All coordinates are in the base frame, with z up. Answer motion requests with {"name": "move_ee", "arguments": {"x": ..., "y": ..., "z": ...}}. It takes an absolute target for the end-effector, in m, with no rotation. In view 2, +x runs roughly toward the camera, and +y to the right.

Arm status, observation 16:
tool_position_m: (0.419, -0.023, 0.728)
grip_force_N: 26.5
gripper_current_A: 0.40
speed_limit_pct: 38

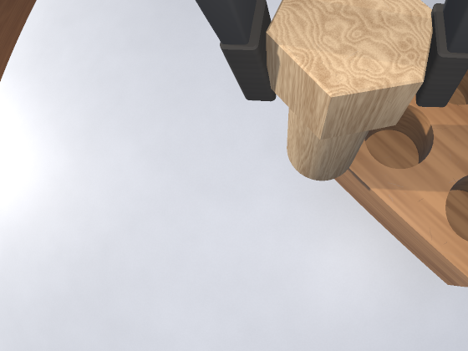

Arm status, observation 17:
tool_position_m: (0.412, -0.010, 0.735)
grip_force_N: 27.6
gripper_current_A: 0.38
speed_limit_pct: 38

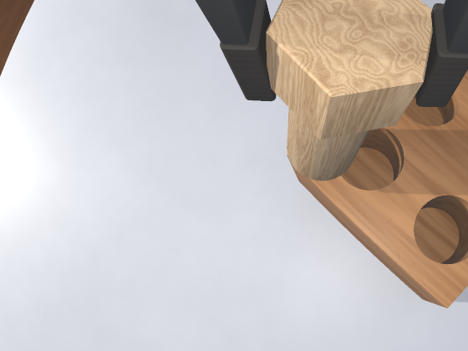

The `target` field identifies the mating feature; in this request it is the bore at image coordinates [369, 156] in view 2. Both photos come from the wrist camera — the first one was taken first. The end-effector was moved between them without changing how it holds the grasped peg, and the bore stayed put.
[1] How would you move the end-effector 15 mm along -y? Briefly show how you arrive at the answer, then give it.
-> Now at (0.412, -0.010, 0.735)
Move by (0.000, -0.015, 0.000)
x: 0.412 + 0.000 = 0.412
y: -0.010 - 0.015 = -0.025
z: 0.735 + 0.000 = 0.735
Answer: {"name": "move_ee", "arguments": {"x": 0.412, "y": -0.025, "z": 0.735}}
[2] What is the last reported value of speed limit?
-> 38%
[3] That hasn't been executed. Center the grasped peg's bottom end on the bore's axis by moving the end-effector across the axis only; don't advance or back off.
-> {"name": "move_ee", "arguments": {"x": 0.413, "y": 0.010, "z": 0.735}}
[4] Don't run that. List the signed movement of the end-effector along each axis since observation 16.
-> (-0.007, 0.013, 0.007)
